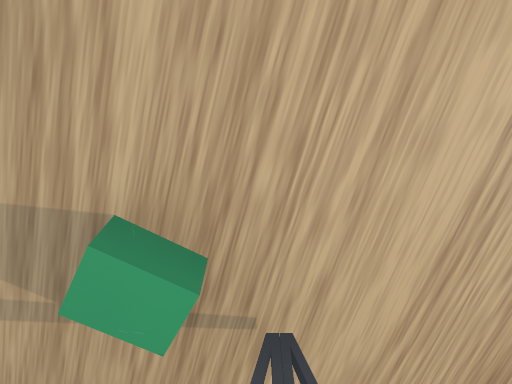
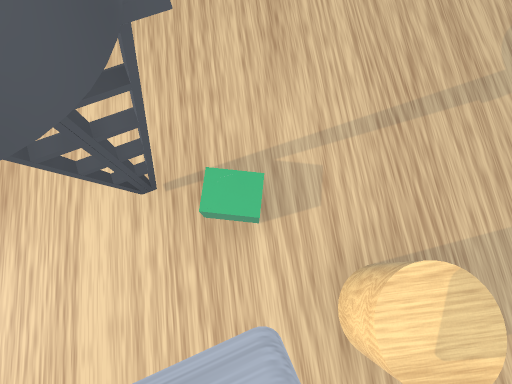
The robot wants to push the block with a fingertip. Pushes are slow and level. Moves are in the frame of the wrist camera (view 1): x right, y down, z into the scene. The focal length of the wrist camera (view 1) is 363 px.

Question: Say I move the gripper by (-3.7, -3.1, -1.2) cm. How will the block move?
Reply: It slides, and turns counterclockwise by about 35° (seen from above).
